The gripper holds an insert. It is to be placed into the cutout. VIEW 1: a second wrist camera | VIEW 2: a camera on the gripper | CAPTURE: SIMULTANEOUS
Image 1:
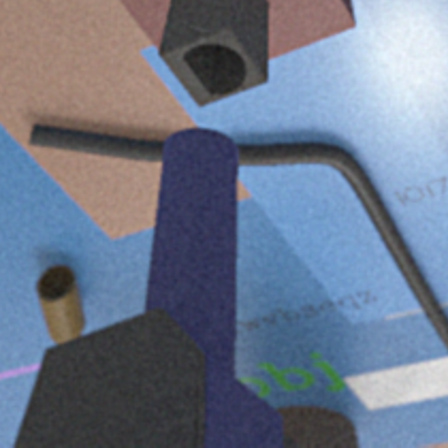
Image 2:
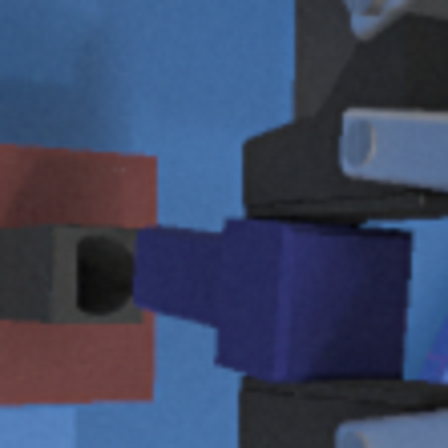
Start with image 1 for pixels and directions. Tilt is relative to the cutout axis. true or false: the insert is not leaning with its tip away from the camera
true

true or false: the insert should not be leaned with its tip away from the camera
false

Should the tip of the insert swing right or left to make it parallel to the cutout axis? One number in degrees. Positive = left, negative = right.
-3

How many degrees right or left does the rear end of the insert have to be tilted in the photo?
3° left.

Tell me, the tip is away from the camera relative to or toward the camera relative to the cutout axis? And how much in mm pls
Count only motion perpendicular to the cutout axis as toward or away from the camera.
Toward, 0.6 mm
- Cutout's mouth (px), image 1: (213, 70)
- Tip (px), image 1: (200, 152)
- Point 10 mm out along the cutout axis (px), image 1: (208, 109)
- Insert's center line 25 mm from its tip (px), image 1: (188, 318)
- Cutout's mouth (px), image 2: (99, 274)
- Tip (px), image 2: (157, 268)
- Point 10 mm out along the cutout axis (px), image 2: (127, 274)
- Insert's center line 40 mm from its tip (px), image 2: (309, 297)
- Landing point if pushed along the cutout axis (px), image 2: (99, 269)
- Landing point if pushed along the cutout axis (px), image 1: (210, 67)
